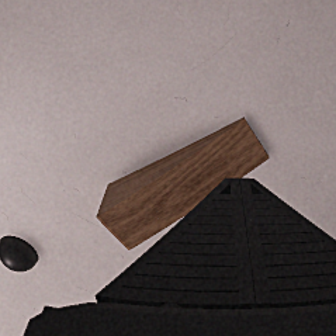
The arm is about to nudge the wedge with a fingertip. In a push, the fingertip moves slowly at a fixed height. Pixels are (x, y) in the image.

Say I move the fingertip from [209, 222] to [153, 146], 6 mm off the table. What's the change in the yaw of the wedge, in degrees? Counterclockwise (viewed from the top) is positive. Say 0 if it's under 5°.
50

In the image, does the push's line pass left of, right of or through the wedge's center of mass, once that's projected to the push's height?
Right of it
